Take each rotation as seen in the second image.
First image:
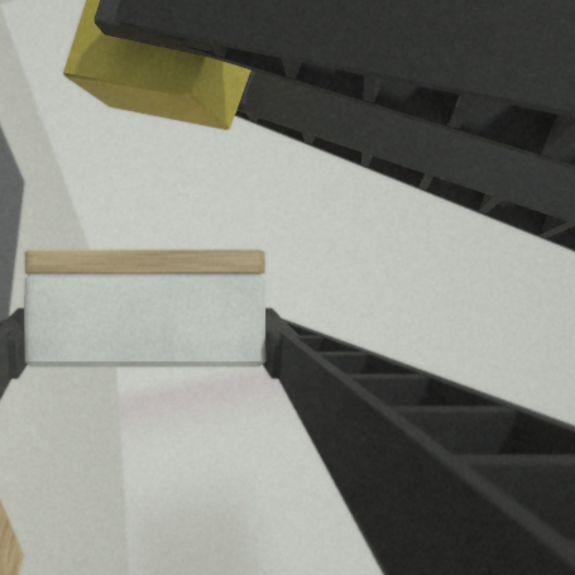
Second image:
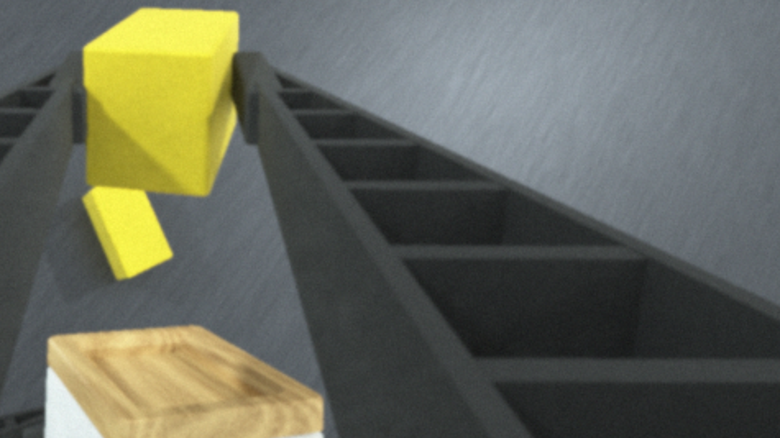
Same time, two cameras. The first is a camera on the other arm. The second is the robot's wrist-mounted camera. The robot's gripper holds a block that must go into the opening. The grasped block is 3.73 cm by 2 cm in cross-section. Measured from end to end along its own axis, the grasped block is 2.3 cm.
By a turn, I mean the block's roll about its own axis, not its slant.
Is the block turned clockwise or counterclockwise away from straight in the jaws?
Clockwise
